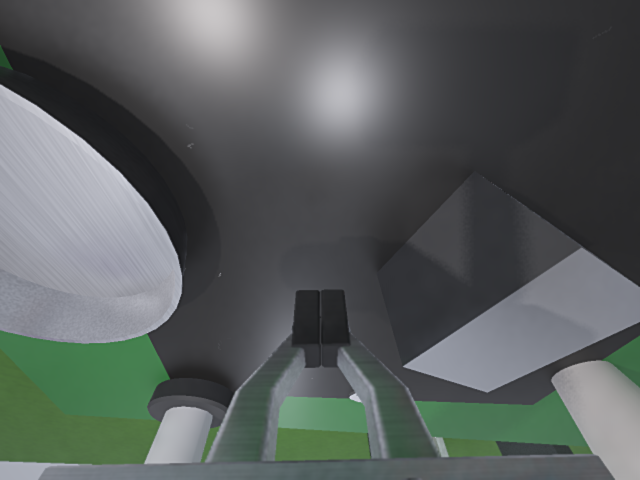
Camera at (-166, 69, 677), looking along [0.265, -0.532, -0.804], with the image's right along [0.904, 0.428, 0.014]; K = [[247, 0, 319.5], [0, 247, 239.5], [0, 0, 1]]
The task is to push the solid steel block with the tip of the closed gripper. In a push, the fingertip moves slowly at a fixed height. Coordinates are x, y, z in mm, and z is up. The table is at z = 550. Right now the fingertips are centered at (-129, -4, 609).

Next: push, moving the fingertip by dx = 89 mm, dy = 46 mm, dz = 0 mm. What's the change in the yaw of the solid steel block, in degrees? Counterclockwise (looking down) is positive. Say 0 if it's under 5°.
-39
